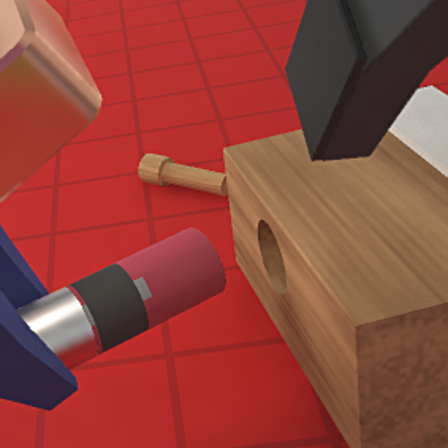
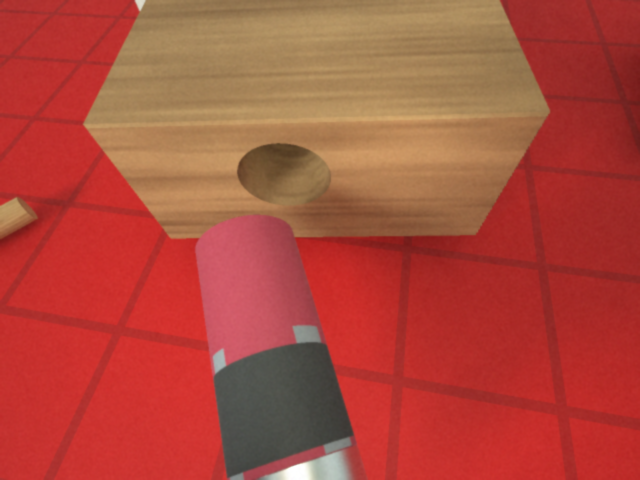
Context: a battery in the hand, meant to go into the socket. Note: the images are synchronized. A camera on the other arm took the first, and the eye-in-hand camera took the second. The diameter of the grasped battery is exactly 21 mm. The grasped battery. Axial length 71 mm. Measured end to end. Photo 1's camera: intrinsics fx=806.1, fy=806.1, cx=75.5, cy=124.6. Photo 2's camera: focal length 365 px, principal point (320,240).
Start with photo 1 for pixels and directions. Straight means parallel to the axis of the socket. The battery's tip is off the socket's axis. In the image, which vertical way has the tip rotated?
Up

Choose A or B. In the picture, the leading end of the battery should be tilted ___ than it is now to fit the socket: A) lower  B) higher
A

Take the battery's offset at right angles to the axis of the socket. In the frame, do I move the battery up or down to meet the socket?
down

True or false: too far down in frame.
False

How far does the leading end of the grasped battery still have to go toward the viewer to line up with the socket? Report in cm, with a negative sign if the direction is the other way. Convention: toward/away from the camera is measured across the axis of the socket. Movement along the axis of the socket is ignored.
0.62

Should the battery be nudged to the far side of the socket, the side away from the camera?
No

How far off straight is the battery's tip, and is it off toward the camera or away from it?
13°, away from the camera

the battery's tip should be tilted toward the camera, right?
yes
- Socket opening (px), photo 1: (271,257)
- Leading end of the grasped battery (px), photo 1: (205,259)
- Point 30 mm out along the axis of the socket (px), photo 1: (172,282)
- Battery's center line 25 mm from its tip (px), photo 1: (133,295)
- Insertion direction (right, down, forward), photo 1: [0.97, -0.23, 0.06]
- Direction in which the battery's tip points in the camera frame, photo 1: [0.88, -0.35, 0.32]
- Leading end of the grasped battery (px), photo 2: (245,242)
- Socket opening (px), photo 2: (284,177)
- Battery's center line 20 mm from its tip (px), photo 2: (265,330)
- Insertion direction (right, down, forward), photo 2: [0.02, -0.86, 0.51]
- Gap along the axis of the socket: 1.77 cm
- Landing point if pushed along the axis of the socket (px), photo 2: (254,179)
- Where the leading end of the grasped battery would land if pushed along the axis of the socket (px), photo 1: (262,245)
